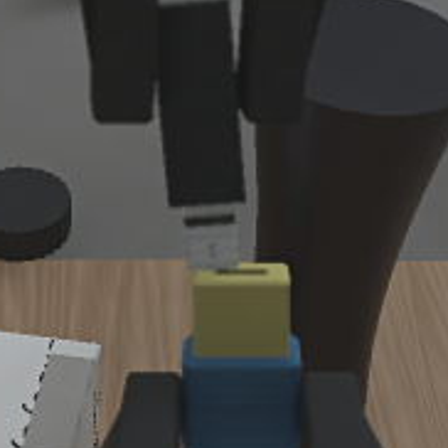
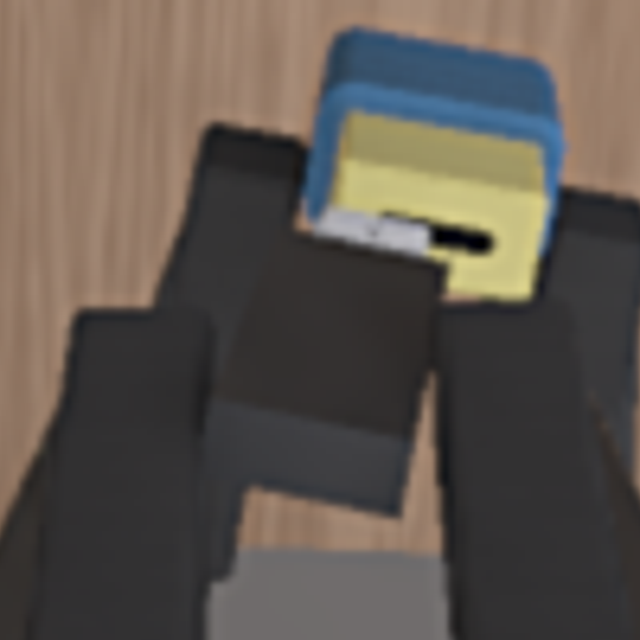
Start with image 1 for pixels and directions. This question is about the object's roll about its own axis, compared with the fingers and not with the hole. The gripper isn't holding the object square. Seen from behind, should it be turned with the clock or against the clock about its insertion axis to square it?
It should be turned against the clock.
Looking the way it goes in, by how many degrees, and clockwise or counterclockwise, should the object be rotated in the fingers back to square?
It should be rotated 11° counterclockwise back to square.
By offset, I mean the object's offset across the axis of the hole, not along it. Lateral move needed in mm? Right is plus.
3.3 mm
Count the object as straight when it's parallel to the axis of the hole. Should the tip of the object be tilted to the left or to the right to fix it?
The tip should be tilted to the left.
